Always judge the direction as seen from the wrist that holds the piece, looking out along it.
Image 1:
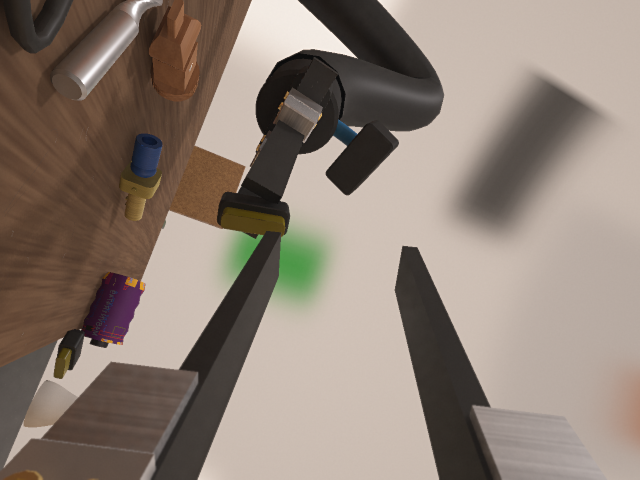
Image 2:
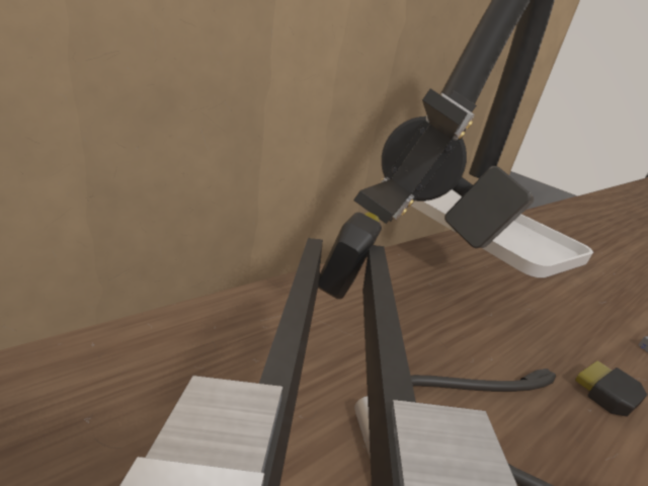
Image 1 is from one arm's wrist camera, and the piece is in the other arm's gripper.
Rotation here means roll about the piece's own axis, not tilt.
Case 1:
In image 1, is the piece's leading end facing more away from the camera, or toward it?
Toward
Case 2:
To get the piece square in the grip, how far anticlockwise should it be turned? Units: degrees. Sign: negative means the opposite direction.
18
